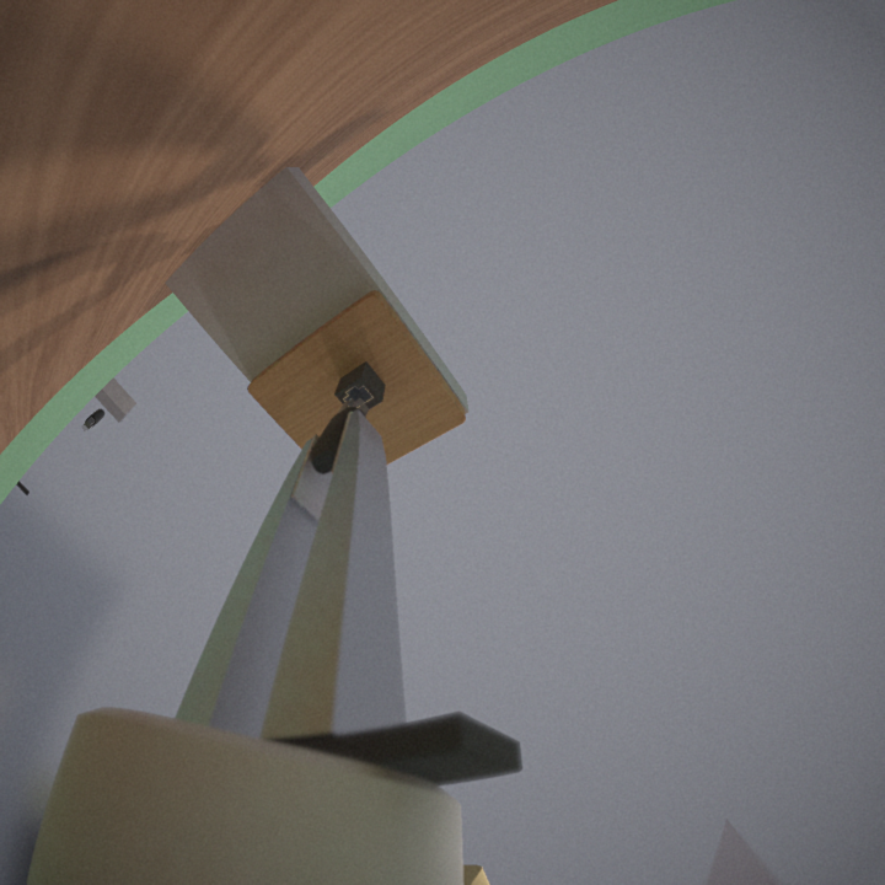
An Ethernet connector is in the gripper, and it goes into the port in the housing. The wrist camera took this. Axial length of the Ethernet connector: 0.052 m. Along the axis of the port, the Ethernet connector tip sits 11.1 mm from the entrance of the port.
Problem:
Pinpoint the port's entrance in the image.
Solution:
(358, 398)
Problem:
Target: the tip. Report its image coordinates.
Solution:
(355, 409)
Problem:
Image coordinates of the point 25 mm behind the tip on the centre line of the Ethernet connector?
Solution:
(342, 431)
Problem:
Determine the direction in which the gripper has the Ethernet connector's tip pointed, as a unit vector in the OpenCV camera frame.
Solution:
[0.05, -0.43, 0.90]
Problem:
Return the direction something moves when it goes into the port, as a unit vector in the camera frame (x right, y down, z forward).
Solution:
[0.00, -0.57, 0.82]
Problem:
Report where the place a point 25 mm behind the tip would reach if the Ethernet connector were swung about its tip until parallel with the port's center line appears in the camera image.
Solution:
(346, 440)
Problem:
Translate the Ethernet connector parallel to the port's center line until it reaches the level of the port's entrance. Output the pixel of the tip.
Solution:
(358, 398)
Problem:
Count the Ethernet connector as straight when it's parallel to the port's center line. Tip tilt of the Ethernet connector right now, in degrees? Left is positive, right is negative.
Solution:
-5°
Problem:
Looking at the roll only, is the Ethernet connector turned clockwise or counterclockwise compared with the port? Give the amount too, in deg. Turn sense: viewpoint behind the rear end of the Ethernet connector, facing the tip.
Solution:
0°
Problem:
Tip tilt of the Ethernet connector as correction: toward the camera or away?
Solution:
As correction, the tip should be tilted 8° toward the camera.
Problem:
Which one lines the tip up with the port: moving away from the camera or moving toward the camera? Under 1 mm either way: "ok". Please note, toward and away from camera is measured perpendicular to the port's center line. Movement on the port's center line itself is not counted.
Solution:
ok
